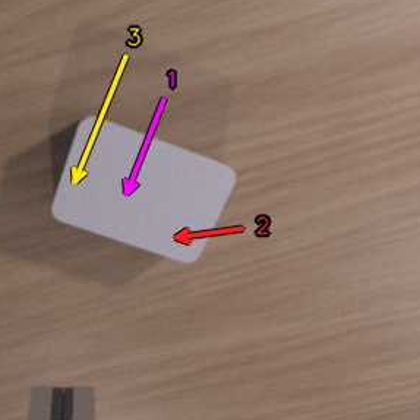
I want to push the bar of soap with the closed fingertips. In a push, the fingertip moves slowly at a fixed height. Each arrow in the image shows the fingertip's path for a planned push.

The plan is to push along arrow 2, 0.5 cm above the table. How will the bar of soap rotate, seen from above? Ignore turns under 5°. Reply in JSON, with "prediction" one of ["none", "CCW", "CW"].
{"prediction": "CW"}
